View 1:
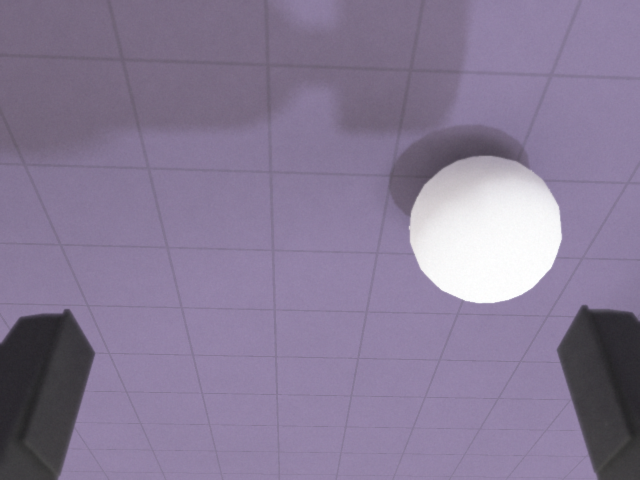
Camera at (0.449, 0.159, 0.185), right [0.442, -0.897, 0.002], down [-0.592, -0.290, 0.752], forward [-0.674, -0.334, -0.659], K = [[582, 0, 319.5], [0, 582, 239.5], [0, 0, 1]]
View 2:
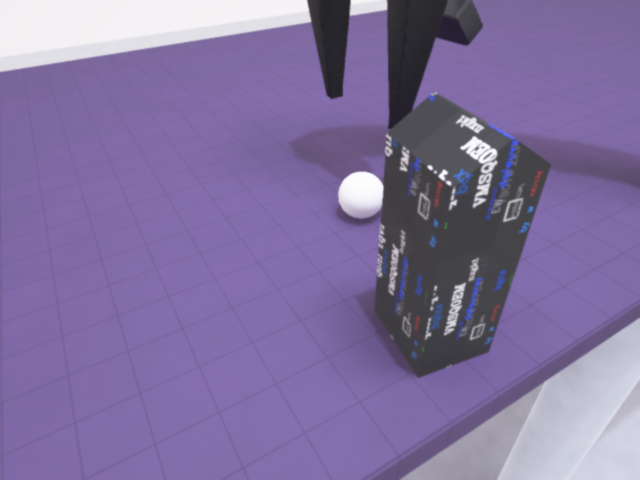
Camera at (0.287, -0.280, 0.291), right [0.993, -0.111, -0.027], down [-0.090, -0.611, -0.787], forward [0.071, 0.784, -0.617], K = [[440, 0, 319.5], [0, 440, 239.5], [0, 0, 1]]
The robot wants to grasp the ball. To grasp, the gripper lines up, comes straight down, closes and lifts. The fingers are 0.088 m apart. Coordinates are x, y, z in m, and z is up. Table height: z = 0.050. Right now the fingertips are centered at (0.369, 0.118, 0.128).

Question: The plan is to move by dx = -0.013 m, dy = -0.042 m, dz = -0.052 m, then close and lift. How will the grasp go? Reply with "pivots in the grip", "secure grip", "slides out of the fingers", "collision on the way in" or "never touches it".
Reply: secure grip

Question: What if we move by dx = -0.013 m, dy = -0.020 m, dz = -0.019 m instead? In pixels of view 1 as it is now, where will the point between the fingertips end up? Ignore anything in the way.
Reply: (377, 306)

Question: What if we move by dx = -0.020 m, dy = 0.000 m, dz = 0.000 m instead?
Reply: (281, 377)

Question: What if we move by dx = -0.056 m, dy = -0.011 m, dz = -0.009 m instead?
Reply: (266, 412)

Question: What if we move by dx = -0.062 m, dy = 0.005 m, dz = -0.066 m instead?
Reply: (223, 245)
